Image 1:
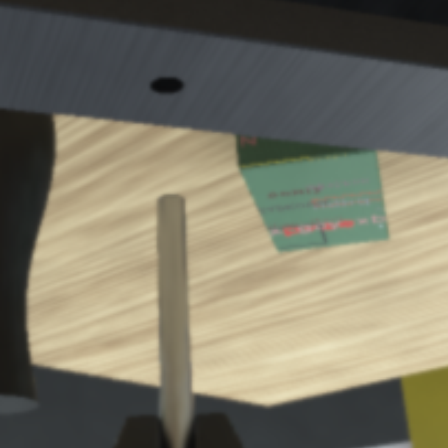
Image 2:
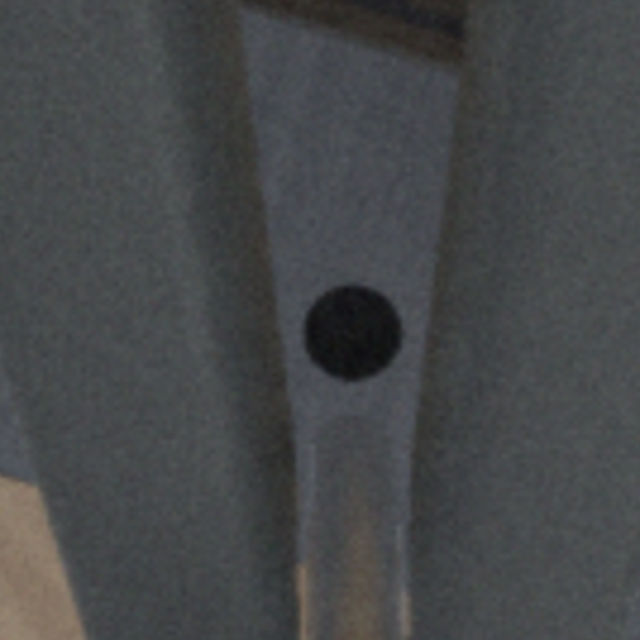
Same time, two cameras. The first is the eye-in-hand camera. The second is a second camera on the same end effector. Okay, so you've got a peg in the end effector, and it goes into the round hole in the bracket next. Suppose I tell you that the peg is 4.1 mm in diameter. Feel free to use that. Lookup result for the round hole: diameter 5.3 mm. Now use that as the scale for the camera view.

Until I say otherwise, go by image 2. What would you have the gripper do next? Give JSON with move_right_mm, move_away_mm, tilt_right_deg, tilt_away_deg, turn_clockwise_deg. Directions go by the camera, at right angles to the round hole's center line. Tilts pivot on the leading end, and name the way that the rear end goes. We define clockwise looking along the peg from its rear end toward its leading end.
{"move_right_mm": 0.0, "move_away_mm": -0.5, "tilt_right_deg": 0, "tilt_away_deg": 0, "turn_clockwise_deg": 0}
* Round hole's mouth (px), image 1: [167, 85]
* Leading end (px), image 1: [170, 198]
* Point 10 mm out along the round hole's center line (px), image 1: [168, 144]
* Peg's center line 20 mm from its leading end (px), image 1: [174, 340]
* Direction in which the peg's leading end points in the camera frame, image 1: [-0.03, -0.86, 0.51]
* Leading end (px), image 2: [353, 451]
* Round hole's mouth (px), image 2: [352, 333]
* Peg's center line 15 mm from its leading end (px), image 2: [353, 559]
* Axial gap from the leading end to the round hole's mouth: 18.2 mm
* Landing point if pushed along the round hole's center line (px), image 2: [353, 342]
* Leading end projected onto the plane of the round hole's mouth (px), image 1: [167, 87]

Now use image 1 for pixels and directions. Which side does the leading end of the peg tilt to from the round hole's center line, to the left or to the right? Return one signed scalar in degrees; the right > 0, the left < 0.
0
